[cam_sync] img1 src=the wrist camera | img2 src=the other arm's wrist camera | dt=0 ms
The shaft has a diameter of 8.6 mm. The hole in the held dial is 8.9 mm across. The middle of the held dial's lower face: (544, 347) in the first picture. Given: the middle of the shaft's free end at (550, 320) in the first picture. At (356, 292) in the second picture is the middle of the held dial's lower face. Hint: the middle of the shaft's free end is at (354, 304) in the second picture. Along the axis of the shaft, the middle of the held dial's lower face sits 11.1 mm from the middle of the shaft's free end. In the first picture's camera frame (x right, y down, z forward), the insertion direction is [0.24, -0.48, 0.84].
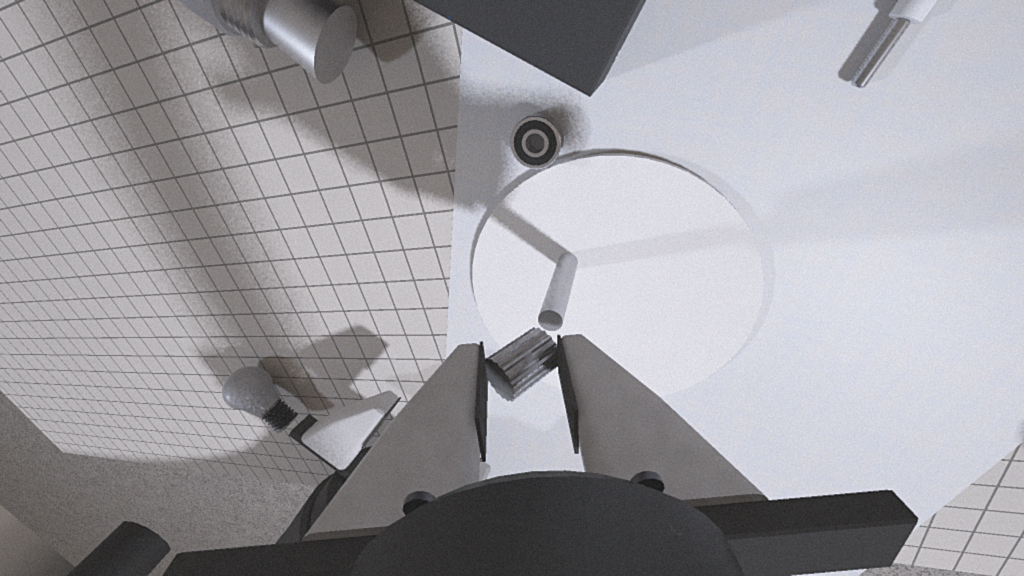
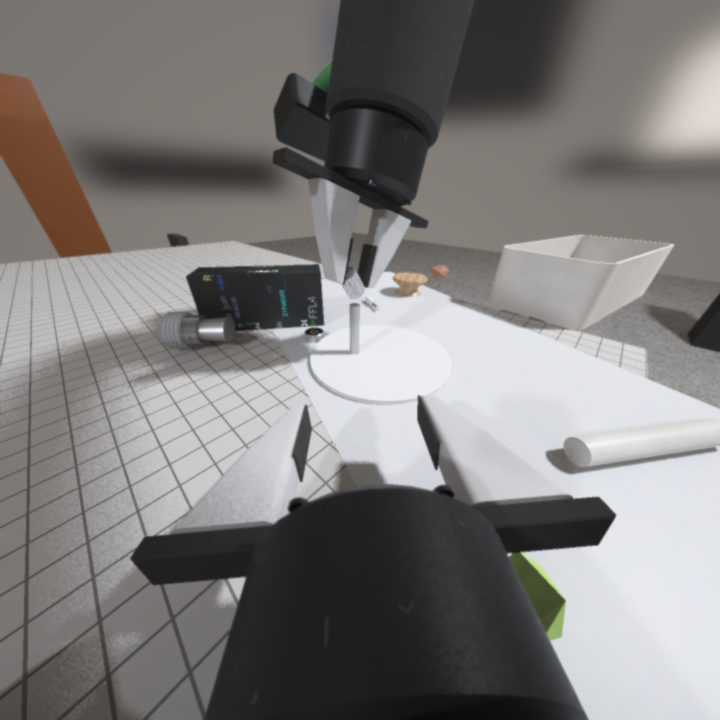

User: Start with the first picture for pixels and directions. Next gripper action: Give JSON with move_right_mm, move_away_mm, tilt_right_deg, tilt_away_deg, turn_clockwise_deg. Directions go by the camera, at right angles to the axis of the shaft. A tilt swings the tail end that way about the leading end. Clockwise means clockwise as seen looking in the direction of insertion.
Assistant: {"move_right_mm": -0.6, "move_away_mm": -2.5, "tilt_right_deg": 32, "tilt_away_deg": -14, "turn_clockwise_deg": 0}
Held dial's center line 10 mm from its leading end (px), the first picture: (521, 363)
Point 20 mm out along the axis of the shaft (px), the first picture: (538, 359)
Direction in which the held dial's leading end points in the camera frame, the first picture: [0.74, -0.41, 0.53]
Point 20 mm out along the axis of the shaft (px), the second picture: (354, 279)
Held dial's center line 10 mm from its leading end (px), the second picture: (351, 282)
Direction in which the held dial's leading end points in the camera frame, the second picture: [0.39, 0.48, 0.79]
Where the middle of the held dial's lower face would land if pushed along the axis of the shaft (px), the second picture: (356, 305)
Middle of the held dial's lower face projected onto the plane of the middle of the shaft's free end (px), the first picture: (550, 326)
